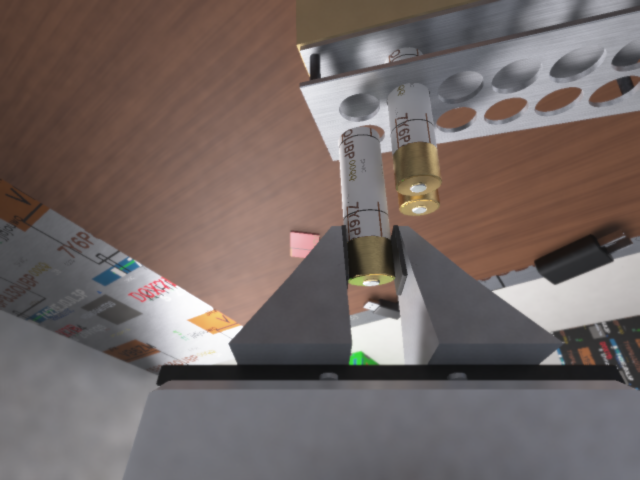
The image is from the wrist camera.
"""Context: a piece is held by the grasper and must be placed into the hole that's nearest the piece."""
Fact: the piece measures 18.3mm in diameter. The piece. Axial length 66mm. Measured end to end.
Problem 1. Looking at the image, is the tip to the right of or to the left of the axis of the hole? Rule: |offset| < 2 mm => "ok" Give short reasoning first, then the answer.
Tip at [358, 139], hole at [359, 108]
Gap along the axis ≈ 17.0 mm
Pushed straight in, it lands at [357, 108]
Its miss has a component of 2.4 px to the left
Scale that way ≈ 2.17 px/mm
Offset = 2.4 / 2.17 = 1.1 mm
Final answer: ok

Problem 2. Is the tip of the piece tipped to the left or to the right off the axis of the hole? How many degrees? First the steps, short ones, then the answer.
Tip at [358, 139]
50 mm back along its center line: [368, 243]
If it were straight, that would be at [364, 244]
The difference has a component of 3.2 px to the right
At about 2.53 px/mm, that's 3.2 / 2.53 = 1.3 mm
Its back end leans asin(1.3 / 50) = 1° that way, so its tip points to the left
Final answer: 1° left
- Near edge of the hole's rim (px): [358, 93]
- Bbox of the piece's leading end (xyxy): [338, 126, 379, 151]
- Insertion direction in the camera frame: [-0.01, -0.94, 0.34]
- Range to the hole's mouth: 17.7 cm
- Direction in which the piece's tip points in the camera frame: [-0.03, -0.93, 0.36]
